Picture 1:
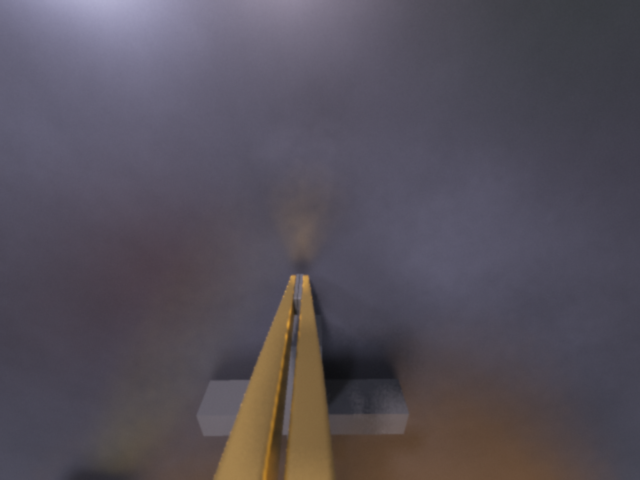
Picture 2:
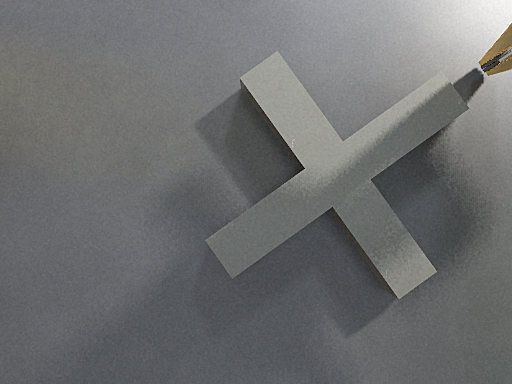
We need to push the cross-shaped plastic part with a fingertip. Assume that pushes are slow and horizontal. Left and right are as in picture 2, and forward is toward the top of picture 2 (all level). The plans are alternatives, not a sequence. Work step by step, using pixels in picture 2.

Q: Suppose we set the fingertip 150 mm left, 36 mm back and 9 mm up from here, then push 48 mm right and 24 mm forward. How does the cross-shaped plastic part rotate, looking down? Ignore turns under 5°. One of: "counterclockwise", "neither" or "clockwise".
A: Center of mass: (334, 175)
Path: (229, 123) to (315, 81)
Looking along the push, its line passes 52 mm left of the center of mass.
Pushing on the left turns it clockwise.
Answer: clockwise

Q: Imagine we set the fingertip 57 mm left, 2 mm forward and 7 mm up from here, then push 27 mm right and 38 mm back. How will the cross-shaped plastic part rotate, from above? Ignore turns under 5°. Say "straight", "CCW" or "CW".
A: Center of mass: (334, 175)
Path: (393, 58) to (441, 124)
Looking along the push, its line passes 66 mm left of the center of mass.
Pushing on the left turns it clockwise.
Answer: CW

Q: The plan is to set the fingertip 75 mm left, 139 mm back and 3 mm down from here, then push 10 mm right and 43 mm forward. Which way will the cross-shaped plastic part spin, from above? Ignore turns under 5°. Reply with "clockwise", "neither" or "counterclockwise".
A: Center of mass: (334, 175)
Path: (359, 306) to (376, 231)
Looking along the push, its line passes 32 mm right of the center of mass.
Pushing on the right turns it counterclockwise.
Answer: counterclockwise

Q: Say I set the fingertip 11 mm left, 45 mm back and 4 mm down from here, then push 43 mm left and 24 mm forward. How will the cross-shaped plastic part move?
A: Center of mass: (334, 175)
Path: (469, 143) to (396, 102)
Looking along the push, its line passes 56 mm right of the center of mass.
Pushing on the right turns it counterclockwise.
Answer: It slides, and turns counterclockwise by about 20° (seen from above).

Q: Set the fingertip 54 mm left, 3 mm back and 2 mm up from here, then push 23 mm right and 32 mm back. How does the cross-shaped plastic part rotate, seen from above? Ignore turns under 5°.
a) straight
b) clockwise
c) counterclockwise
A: Center of mass: (334, 175)
Path: (397, 67) to (437, 122)
Looking along the push, its line passes 66 mm left of the center of mass.
Pushing on the left turns it clockwise.
Answer: b

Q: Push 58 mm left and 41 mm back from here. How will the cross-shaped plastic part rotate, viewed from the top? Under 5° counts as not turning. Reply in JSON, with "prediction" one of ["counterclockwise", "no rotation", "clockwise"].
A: Center of mass: (334, 175)
Path: (490, 64) to (391, 135)
The line of the push goes through the center of mass.
That leaves almost no lever to turn it.
Answer: {"prediction": "no rotation"}
